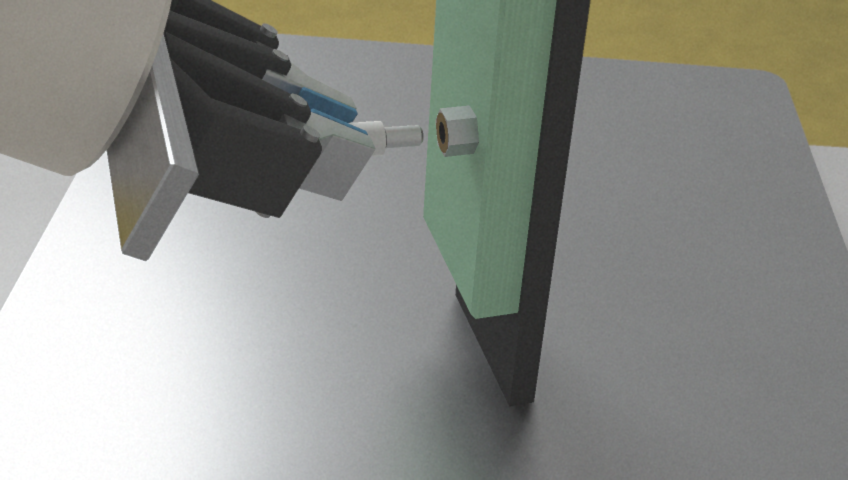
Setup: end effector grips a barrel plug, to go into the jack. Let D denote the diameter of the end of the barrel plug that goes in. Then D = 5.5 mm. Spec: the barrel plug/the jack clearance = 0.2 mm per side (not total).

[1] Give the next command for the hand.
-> Swing the barrel plug's tail end 2 deg down in the image and 2 deg farther from the camera, pivoting on its tip. Shift the barrel plug 1 mm closer to the camera. Then push it straight in.
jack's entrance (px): (442, 132)
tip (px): (421, 135)
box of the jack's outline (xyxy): [439, 121, 445, 143]
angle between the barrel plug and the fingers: 28 deg
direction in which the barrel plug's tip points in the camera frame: [0.95, -0.09, 0.29]
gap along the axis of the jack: 6 mm
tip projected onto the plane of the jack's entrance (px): (441, 133)
